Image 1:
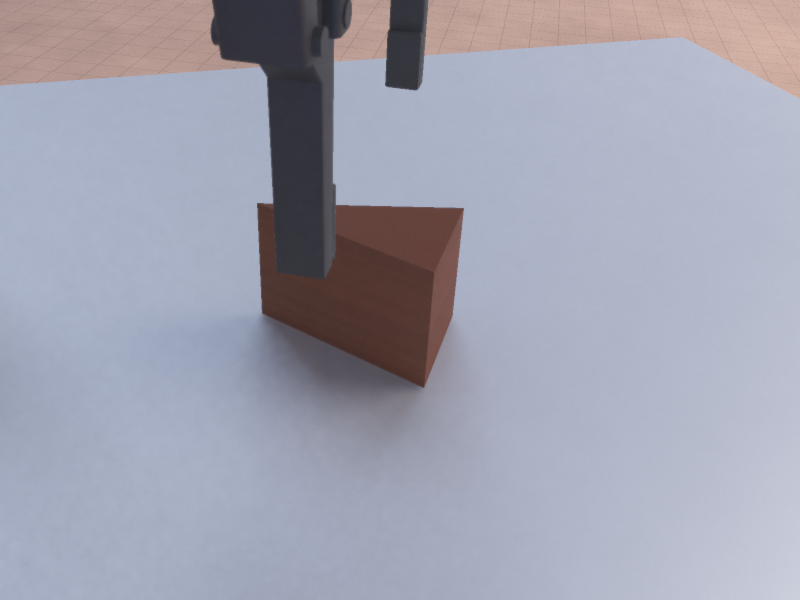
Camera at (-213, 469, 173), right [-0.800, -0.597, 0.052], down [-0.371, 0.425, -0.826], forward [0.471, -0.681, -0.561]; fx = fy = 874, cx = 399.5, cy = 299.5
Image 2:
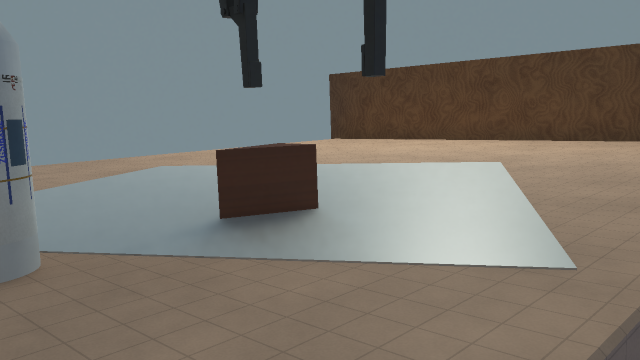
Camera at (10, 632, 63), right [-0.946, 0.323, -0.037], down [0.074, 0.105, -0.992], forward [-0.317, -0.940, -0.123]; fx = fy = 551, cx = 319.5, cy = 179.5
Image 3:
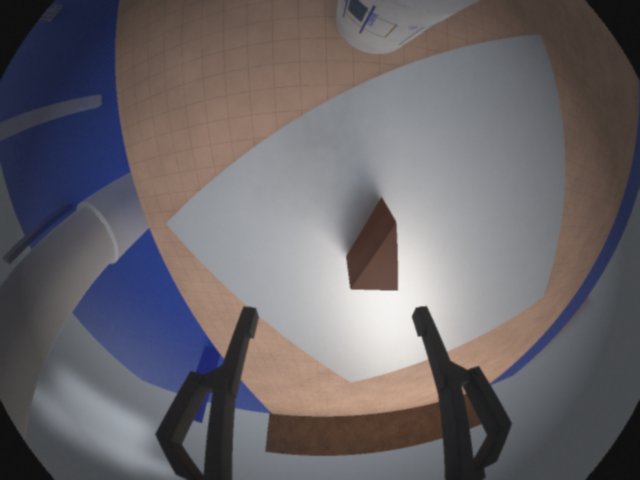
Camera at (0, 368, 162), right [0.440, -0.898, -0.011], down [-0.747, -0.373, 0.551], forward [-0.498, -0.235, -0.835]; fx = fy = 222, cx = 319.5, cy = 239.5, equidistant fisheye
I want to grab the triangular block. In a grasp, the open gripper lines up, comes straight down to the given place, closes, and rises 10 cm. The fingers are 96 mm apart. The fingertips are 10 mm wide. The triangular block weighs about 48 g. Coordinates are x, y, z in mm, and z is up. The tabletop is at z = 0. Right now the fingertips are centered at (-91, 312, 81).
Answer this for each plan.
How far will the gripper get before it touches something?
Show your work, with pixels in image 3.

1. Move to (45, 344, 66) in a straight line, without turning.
Path of the gripper's tip: (337, 314) to (419, 54)
Height above the table: 81 mm to 66 mm
Nothing is in the way.
Answer: All the way
